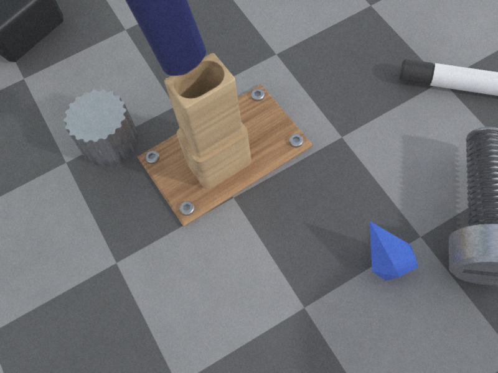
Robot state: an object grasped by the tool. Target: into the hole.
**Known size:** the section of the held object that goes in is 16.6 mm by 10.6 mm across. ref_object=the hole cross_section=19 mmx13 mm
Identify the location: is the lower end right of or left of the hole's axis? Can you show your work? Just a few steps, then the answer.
Lower end at (186, 64), hole at (199, 79)
Gap along the axis ≈ 6.9 mm
Pushed straight in, it lands at (190, 76)
Its miss has a component of 8.3 px left
Scale that way ≈ 2.8 px/mm
Offset = 8.3 / 2.8 = 3.0 mm
Answer: Left
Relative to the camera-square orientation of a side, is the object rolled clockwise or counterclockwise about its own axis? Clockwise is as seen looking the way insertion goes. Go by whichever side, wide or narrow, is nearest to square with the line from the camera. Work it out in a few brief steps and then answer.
Across its lower end, its midline runs from (175, 72) to (198, 56)
Square to the camera, that would run from (173, 70) to (199, 58)
So it's rolled about 11° counterclockwise
Answer: Counterclockwise
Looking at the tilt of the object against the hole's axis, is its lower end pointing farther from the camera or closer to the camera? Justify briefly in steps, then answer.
Lower end at (186, 64)
30 mm back along its center line: (160, 7)
If it were straight, that would be at (170, 1)
The difference has a component of 2.7 px closer to the camera
At about 2.47 px/mm, that's 2.7 / 2.47 = 1.1 mm
Its back end leans asin(1.1 / 30) = 2° that way, so its lower end points farther from the camera
Answer: Farther
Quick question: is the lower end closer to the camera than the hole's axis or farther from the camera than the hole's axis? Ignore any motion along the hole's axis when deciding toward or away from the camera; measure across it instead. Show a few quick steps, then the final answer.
Lower end at (186, 64), hole at (199, 79)
Gap along the axis ≈ 6.9 mm
Pushed straight in, it lands at (190, 76)
Its miss has a component of 4.7 px farther from the camera
Scale that way ≈ 2.24 px/mm
Offset = 4.7 / 2.24 = 2.1 mm
Answer: Farther
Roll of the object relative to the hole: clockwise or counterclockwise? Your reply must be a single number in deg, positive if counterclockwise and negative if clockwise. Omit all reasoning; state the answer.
0
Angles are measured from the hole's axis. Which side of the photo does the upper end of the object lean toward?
The left.
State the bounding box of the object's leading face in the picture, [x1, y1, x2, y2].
[173, 54, 199, 75]
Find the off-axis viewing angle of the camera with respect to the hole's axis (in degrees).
38°
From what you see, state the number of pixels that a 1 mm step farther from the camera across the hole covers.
2.3
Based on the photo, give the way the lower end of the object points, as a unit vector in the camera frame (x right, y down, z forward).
[0.17, 0.38, 0.91]
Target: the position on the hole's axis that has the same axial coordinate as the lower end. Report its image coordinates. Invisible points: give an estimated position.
(196, 67)
